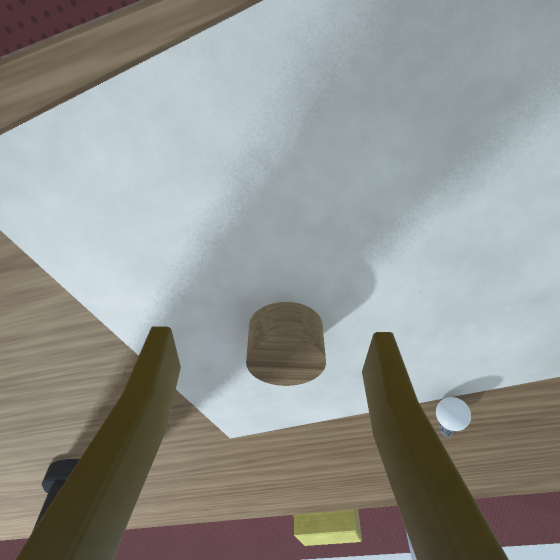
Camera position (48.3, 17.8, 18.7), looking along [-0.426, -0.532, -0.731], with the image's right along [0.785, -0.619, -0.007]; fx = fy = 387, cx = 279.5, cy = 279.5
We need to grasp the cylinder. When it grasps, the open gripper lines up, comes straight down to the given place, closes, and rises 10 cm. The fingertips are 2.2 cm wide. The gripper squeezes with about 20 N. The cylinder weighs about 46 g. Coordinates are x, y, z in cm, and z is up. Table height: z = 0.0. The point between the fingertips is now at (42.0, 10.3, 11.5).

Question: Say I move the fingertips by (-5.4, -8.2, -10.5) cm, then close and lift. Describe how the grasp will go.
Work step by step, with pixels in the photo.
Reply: Open fingertips: (246, 311) and (333, 313)
Their height above the table: 1.0 cm
Way in: clear.
The fingers overlap it by 2.3 cm from their tips.
They meet a corner or a slope.
That's too steep for friction to hold.
Answer: It slips out as the fingers close.

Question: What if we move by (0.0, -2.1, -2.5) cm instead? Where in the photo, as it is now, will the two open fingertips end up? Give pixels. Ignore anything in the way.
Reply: (230, 321) and (383, 325)

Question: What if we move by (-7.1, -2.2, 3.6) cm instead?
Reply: (65, 540) and (235, 542)

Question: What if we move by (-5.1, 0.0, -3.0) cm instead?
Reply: (108, 337) and (249, 340)

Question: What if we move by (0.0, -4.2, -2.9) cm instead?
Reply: (267, 341) and (406, 344)

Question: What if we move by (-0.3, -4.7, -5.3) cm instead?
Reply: (269, 307) and (393, 310)
